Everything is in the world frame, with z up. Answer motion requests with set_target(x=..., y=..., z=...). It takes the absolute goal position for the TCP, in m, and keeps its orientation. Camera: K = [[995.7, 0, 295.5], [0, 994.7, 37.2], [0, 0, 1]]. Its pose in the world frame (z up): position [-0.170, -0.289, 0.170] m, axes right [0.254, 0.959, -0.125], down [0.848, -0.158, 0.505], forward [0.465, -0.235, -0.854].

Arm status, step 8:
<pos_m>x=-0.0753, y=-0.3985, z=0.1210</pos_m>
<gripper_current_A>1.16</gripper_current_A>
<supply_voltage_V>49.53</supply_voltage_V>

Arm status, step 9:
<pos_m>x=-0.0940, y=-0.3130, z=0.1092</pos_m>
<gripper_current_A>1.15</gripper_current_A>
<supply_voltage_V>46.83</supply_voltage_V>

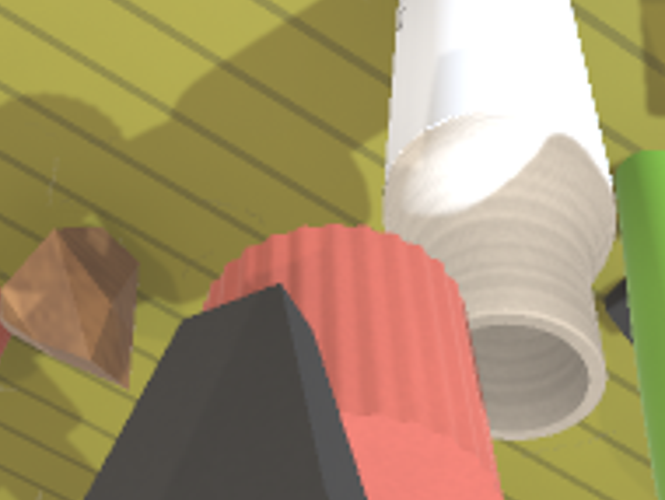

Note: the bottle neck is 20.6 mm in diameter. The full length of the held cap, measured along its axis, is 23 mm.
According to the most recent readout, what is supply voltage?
46.83 V
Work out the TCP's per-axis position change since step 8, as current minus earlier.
x=-0.0187, y=0.0855, z=-0.0118
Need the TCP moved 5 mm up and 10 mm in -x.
set_target(x=-0.1040, y=-0.3130, z=0.1142)
